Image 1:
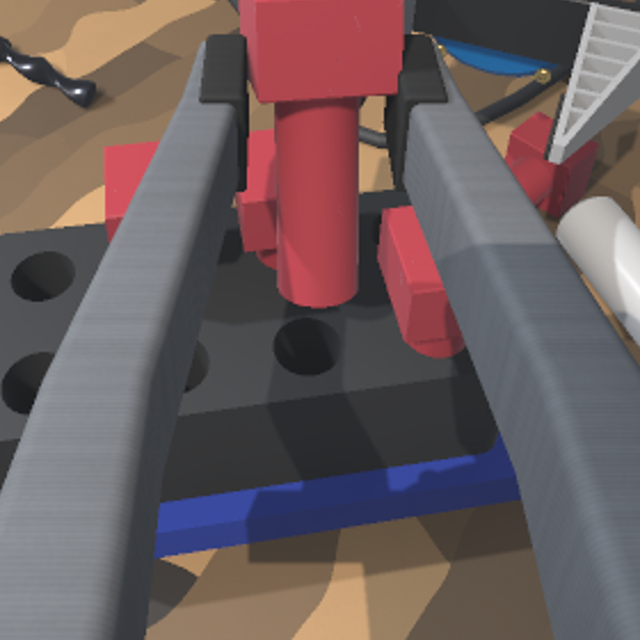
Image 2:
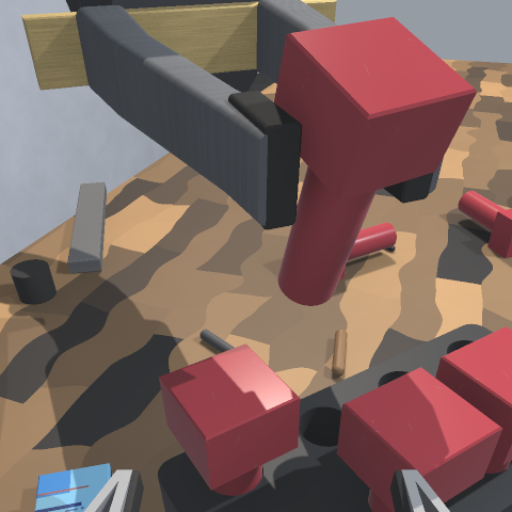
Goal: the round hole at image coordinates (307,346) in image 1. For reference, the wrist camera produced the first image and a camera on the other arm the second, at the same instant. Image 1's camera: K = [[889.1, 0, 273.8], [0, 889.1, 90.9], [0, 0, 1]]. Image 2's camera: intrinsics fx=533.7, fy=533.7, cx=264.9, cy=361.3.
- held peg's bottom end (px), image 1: (318, 285)
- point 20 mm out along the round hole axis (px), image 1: (309, 295)
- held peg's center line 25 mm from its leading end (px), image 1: (317, 174)
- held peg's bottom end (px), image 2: (306, 282)
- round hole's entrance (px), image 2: (325, 425)
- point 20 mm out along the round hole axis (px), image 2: (330, 378)
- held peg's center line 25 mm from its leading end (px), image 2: (328, 217)
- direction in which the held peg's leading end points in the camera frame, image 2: [-0.16, 0.52, 0.84]
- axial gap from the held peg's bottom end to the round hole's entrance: 44 mm
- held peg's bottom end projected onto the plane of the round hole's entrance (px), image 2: (301, 394)
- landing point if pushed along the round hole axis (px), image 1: (312, 403)
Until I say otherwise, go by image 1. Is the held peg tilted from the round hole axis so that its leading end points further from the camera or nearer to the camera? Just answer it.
nearer
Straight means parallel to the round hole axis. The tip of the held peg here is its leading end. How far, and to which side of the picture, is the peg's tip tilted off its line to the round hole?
3° to the right
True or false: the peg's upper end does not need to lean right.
false
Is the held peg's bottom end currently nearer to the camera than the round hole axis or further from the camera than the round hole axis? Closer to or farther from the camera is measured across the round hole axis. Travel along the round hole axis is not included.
nearer
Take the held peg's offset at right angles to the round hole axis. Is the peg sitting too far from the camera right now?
No
